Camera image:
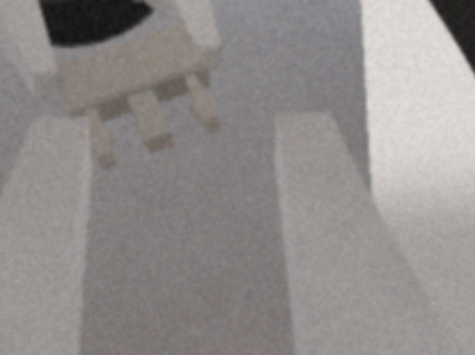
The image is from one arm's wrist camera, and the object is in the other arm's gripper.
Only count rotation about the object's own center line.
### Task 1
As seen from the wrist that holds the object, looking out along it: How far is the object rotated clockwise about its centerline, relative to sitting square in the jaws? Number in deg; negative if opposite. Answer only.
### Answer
11.4
